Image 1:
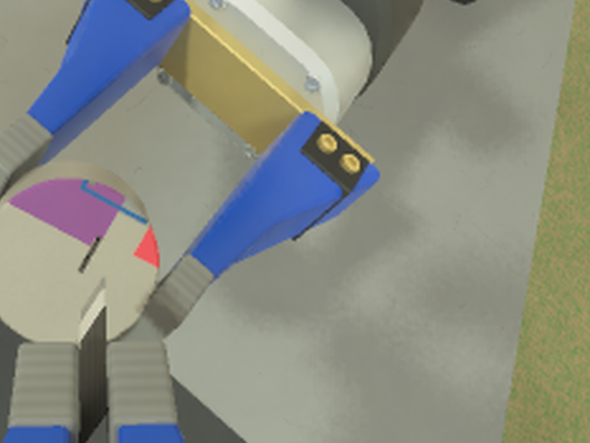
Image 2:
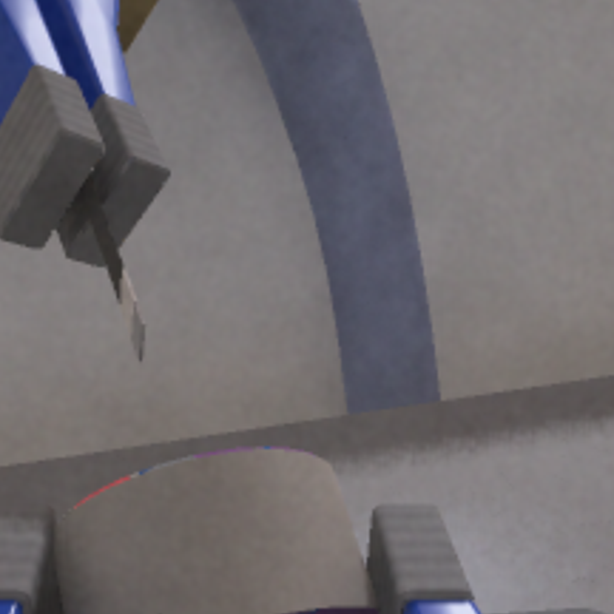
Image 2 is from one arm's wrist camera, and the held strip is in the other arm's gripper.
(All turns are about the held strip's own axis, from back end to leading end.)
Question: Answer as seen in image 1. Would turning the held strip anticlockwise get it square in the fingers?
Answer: Yes
